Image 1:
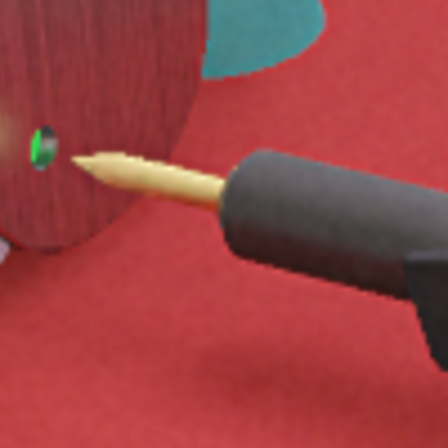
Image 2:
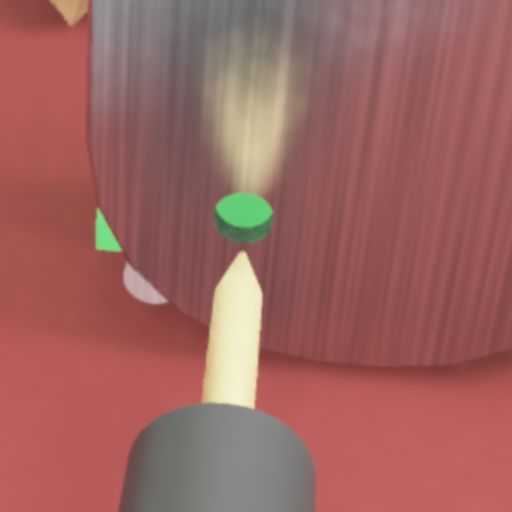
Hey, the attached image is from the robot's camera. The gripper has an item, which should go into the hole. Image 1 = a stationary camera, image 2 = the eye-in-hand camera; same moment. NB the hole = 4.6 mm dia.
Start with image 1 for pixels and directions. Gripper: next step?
It's lined up and straight, so slide it straight in.

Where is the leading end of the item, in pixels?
(74, 160)

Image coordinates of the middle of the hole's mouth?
(43, 148)

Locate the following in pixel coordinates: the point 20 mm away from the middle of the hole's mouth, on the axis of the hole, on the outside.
(204, 187)

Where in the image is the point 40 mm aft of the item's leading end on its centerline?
(407, 242)

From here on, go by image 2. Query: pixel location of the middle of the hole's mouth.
(243, 218)

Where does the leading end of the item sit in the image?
(242, 254)

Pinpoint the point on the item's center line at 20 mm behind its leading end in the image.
(223, 448)

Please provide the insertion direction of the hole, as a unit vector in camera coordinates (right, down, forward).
[0.07, -0.50, 0.87]

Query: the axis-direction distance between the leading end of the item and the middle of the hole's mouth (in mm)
4 mm

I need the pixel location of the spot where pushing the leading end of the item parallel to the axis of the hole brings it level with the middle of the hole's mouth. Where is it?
(244, 224)

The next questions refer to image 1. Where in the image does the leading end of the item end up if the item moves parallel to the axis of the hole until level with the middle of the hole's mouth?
(45, 152)
